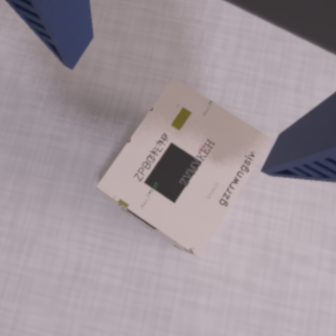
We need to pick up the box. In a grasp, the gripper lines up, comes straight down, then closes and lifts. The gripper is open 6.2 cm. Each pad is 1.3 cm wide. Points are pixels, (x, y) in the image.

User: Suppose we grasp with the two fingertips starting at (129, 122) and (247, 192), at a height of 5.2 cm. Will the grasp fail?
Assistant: No.
